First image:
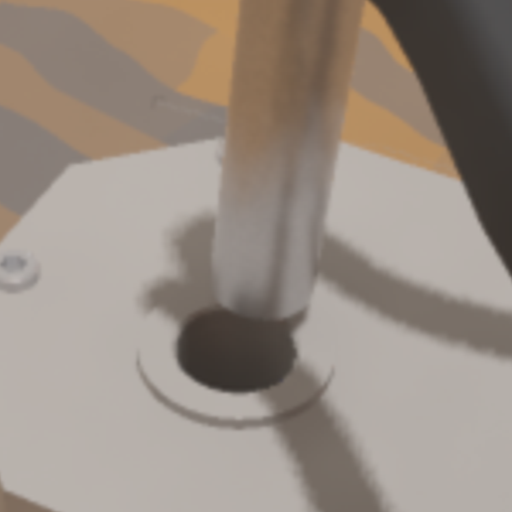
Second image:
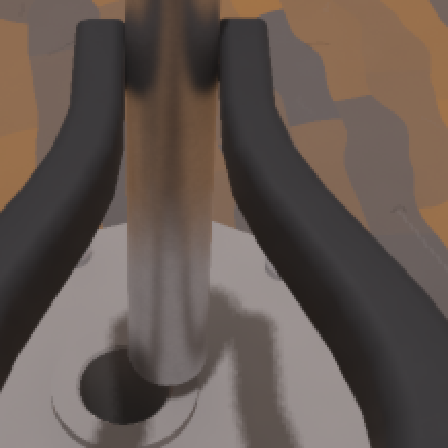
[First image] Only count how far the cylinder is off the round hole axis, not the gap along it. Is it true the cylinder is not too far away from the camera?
No
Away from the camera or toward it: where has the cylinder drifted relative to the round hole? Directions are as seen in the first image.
Away from it
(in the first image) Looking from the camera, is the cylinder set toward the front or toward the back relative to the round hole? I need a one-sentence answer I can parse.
It is set toward the back.
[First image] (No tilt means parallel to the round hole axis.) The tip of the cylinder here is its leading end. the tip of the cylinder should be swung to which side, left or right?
right
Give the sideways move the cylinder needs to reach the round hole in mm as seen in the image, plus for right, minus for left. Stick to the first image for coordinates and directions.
-3 mm
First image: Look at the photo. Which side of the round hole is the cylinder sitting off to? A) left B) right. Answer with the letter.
B
